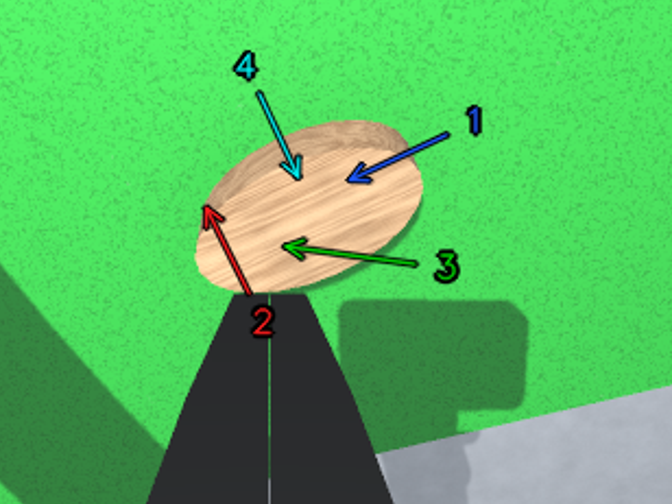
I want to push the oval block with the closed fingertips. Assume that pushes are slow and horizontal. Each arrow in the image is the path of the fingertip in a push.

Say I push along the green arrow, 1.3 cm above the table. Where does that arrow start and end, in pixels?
From [415, 264] to [285, 246]

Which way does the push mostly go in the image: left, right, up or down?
left

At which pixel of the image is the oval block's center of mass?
[305, 206]

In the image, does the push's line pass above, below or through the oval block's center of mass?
Below it

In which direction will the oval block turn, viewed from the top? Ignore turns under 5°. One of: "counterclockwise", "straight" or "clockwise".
clockwise
